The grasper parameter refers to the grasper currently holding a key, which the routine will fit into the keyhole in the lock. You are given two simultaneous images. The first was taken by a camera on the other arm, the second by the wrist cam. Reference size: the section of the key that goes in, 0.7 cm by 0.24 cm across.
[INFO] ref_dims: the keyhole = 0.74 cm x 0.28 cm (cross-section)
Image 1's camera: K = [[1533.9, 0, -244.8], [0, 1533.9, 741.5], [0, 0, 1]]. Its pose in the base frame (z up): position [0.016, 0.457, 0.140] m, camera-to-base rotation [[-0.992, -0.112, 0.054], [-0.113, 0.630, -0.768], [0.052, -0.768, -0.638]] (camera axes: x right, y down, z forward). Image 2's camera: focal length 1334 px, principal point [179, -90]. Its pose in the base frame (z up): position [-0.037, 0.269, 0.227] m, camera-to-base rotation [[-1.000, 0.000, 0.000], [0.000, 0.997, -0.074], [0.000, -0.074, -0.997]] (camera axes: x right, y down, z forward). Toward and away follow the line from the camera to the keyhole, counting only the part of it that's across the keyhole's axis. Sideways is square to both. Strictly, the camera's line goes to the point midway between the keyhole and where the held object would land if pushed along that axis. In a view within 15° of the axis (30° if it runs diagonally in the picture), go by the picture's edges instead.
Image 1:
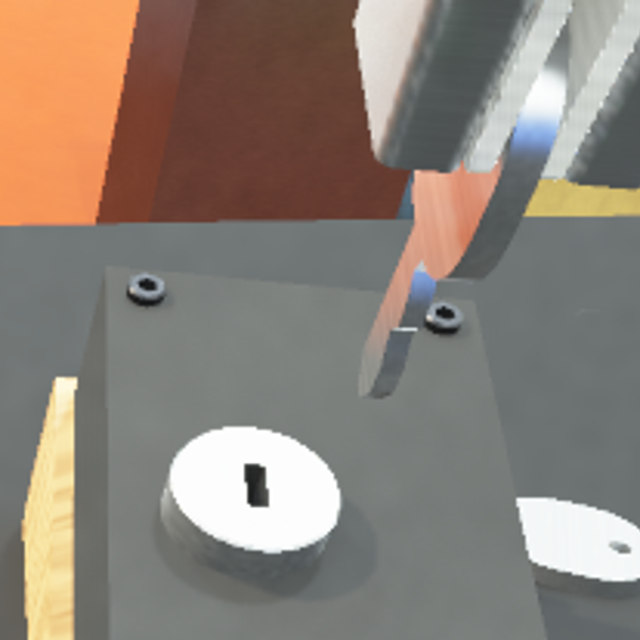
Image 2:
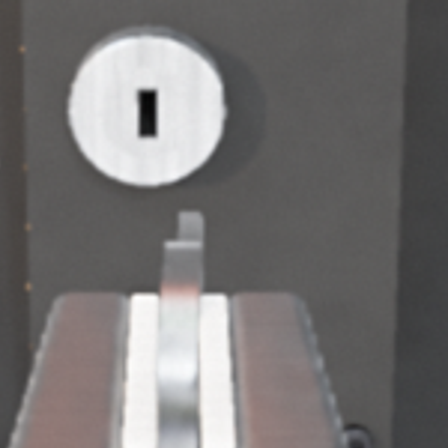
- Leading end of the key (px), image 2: [190, 227]
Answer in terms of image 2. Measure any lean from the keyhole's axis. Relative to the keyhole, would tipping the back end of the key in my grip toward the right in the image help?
Yes
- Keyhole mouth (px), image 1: [256, 485]
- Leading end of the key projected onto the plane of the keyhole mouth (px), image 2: [189, 156]
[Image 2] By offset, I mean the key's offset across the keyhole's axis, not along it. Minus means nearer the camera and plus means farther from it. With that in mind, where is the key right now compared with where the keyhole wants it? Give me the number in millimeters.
+6 mm
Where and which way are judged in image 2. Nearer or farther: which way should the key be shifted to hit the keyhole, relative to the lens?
Nearer
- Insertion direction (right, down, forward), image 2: [0.00, -0.21, 0.98]
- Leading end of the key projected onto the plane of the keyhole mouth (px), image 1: [306, 527]
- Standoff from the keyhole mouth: 22 mm
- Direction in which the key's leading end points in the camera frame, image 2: [0.04, -0.23, 0.97]
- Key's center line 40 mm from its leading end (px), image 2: [179, 431]
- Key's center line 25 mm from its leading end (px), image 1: [451, 200]
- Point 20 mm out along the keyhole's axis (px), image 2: [143, 172]
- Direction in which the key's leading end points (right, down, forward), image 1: [0.02, 0.55, 0.84]
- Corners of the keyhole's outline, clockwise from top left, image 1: [243, 463], [265, 465], [269, 508], [246, 506]
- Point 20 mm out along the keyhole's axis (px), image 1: [307, 362]
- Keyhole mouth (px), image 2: [147, 113]
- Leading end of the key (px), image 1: [369, 391]
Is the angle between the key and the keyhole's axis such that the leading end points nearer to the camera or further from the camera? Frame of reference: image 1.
Further
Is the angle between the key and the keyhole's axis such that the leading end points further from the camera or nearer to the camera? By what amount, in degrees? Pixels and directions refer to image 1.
Further, 2°
